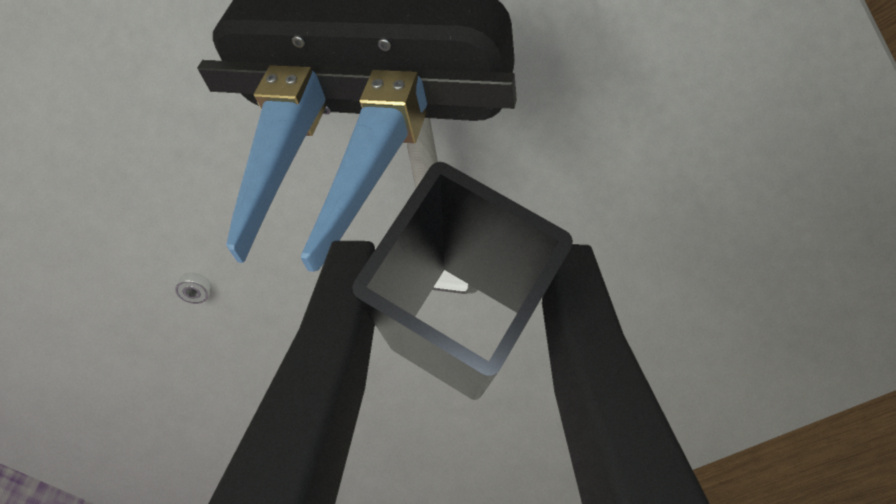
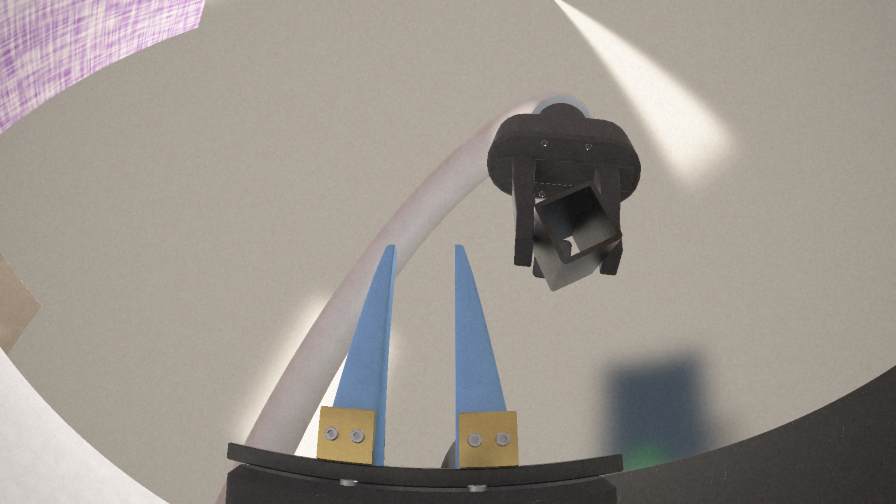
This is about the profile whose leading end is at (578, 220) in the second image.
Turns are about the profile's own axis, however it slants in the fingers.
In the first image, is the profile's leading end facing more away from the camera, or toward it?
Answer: away
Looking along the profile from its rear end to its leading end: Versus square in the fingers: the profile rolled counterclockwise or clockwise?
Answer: clockwise
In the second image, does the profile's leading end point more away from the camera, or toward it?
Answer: toward
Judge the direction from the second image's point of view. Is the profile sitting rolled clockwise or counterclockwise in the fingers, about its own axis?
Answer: counterclockwise
